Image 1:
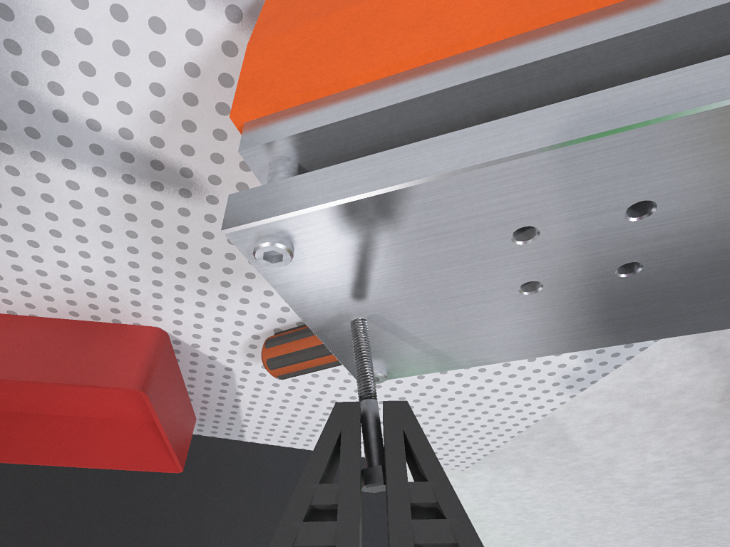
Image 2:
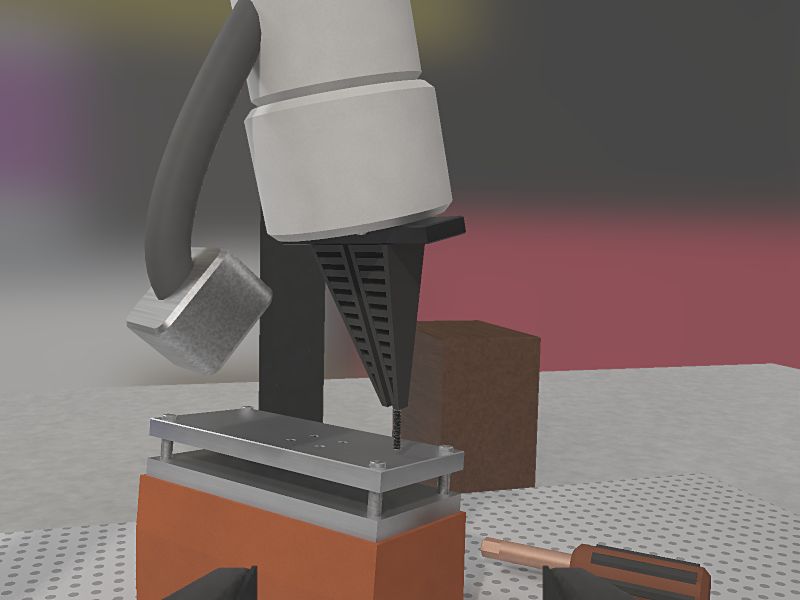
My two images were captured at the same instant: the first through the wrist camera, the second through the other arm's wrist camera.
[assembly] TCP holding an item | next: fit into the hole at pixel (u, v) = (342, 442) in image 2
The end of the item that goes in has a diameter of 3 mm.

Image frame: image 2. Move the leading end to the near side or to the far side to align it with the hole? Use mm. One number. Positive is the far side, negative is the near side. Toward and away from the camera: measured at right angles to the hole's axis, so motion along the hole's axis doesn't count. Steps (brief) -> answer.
Image 2: leading end at [396, 449], hole at [342, 442]
Image 1: leading end at [358, 321], hole at [530, 288]
Let g be the gap along the axis, d the offset away from image 2's camera, and s the offset to the right in image 2
s ≈ 21.4 mm
In image 2 it looks -1.4 mm out along the axis: 0.98 g + 0.19 d - 0.01 s = -1.4
In image 1 it looks -28.7 mm across the axis (right is positive): 0.52 d - 0.86 s = -28.7
Solving: g = 2.6 mm, d = -19.8 mm
Final answer: 19.8
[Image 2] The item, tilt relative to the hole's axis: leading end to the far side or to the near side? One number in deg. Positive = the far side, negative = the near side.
-4
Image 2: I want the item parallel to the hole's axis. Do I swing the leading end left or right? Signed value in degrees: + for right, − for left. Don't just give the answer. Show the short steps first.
Leading end at [396, 449]
10 mm back along its center line: [397, 422]
If it were straight, that would be at [398, 423]
The difference has a component of 1.6 px left
At about 2.64 px/mm, that's 1.6 / 2.64 = 0.6 mm
Its tail end leans asin(0.6 / 10) = 3° that way, so its leading end points right
Final answer: -3
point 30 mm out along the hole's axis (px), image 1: [581, 480]
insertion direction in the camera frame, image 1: [-0.01, -0.81, 0.58]
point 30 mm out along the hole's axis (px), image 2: [348, 368]
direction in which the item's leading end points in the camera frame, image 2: [-0.01, 1.00, -0.07]
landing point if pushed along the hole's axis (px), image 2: [396, 456]
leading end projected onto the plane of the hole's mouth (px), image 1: [358, 308]
